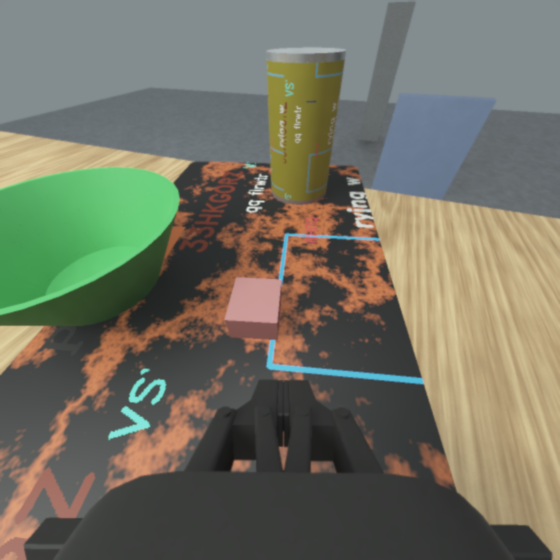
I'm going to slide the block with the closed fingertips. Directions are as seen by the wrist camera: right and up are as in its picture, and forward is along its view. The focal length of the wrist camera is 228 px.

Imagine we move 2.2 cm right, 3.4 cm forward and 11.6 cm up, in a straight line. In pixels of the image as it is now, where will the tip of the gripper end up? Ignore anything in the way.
[317, 188]

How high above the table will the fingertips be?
6.5 cm

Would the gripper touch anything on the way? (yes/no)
no

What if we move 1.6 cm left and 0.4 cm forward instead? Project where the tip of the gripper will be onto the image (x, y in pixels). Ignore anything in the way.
[251, 389]

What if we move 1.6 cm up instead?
[283, 360]
